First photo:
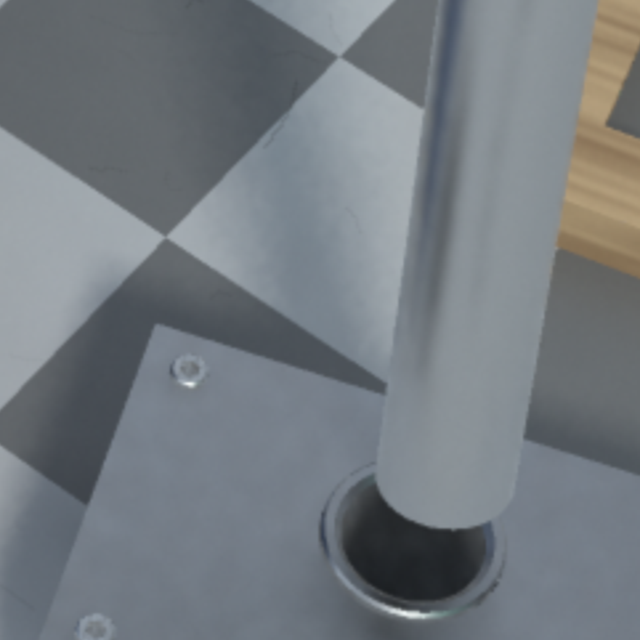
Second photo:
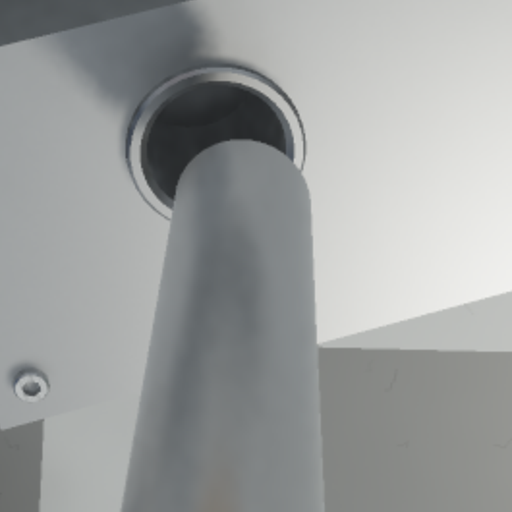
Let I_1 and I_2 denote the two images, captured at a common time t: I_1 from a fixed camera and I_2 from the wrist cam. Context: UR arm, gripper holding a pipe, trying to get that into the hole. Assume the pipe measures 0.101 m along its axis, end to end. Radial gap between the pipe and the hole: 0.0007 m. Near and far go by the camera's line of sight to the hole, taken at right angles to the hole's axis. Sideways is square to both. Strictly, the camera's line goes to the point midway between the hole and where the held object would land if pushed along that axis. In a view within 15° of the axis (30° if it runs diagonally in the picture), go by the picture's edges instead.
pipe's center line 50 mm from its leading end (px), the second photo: [230, 409]
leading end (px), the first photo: [445, 478]
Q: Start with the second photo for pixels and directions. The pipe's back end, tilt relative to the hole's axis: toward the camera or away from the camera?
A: toward
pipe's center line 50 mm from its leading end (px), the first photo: [499, 125]
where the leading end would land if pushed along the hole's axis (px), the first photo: [422, 540]
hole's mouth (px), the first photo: [414, 535]
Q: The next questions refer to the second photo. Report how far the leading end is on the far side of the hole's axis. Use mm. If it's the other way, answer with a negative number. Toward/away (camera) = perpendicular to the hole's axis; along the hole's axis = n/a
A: 0.4
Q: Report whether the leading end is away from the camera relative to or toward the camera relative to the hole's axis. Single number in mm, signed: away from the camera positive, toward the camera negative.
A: 0.4
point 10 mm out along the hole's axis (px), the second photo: [230, 192]
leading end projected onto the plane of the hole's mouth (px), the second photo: [226, 154]
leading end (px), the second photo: [243, 205]
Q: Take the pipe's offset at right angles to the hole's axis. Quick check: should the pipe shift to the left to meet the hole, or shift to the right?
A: It should shift to the left.
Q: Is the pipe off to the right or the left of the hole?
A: It's off to the right.
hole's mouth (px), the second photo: [218, 153]
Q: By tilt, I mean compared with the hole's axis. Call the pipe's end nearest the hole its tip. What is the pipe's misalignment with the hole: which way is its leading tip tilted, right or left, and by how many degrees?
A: Right, 7 degrees
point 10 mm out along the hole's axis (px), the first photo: [432, 487]
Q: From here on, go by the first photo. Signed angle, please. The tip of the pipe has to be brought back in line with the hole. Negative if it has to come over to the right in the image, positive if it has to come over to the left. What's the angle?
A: 8°
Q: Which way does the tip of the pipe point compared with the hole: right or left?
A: Right
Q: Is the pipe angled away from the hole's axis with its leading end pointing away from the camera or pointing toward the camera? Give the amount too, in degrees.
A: toward, 9 deg
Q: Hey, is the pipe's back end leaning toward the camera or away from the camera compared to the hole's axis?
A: away
